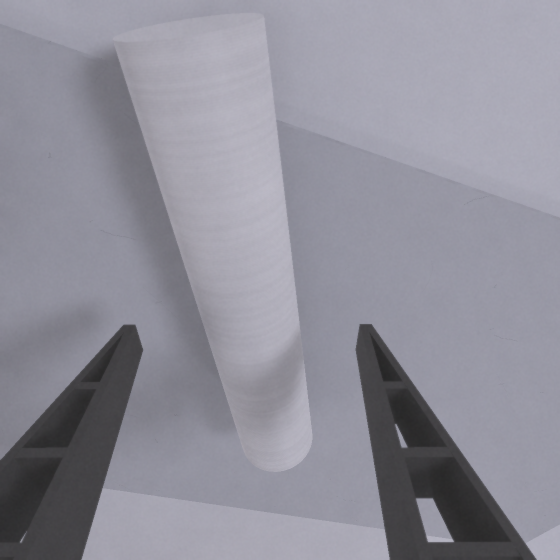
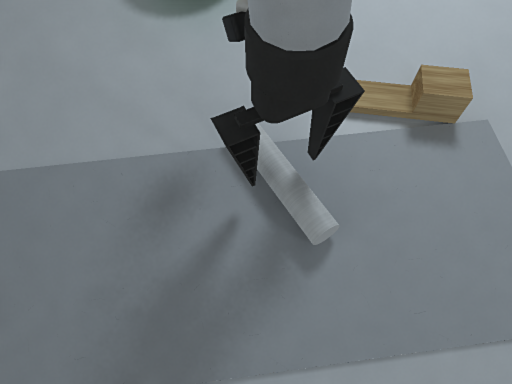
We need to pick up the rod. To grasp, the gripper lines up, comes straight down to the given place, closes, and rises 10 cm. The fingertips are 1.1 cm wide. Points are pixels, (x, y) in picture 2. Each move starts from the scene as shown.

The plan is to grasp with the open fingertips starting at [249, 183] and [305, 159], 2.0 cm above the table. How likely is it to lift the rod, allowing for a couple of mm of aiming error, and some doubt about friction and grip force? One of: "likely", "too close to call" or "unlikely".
too close to call

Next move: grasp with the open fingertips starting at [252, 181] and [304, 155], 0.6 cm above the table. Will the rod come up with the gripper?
Yes

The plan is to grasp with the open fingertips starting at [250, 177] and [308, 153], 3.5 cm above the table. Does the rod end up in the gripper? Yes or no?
No

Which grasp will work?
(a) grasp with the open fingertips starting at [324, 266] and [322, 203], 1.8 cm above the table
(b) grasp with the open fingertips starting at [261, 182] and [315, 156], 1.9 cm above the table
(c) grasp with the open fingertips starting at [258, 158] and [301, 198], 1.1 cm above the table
(b)

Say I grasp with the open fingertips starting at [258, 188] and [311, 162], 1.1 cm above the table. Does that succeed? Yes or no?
Yes

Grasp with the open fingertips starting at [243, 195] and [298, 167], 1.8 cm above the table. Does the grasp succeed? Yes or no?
Yes

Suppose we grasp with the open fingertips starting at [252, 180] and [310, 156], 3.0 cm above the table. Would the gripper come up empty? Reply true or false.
true

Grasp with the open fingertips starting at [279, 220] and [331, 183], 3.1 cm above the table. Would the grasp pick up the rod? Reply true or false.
false
